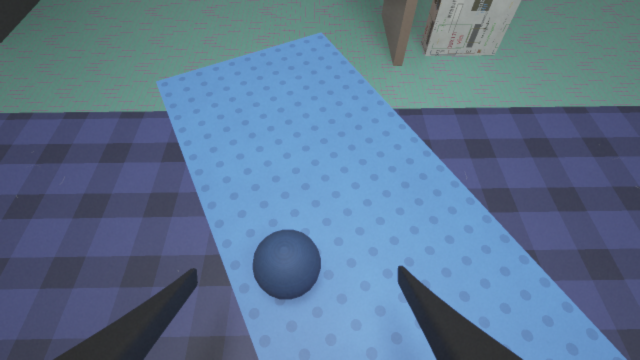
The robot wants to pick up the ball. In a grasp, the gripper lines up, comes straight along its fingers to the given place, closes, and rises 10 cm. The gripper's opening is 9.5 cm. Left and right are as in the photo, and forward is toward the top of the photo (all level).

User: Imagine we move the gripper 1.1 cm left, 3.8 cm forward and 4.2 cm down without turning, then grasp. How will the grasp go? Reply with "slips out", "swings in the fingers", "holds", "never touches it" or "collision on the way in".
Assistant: slips out

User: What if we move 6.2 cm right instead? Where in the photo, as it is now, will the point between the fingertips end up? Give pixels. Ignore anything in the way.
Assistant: (428, 274)

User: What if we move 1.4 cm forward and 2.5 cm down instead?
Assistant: (301, 265)

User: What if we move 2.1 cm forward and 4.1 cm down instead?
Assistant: (302, 263)

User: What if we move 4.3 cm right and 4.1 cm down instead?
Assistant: (375, 298)

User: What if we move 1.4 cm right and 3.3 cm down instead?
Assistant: (326, 295)

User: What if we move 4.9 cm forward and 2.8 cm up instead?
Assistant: (298, 157)

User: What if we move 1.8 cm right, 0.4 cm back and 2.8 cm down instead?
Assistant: (333, 300)

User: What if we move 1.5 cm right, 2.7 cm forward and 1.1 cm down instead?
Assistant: (328, 233)
